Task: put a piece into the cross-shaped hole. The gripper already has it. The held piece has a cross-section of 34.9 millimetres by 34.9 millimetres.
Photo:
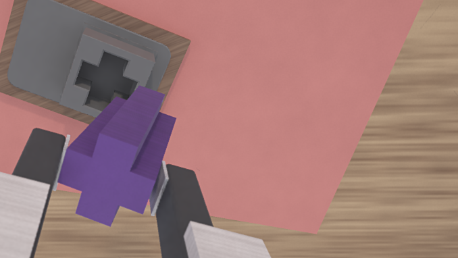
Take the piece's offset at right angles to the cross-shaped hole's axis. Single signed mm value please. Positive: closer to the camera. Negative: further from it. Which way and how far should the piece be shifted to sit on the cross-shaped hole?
8
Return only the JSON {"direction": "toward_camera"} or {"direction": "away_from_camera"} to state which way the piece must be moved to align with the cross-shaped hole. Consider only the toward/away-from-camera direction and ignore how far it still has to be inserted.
{"direction": "toward_camera"}
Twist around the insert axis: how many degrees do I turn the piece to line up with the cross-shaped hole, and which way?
4°, clockwise
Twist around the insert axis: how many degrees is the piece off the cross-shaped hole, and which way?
4°, counterclockwise
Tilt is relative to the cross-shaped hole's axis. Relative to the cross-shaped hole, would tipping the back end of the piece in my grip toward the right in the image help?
Yes
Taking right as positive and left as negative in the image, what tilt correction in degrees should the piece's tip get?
-11°
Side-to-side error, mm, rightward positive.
22 mm
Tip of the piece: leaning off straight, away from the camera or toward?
Away
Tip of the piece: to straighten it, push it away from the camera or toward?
Toward
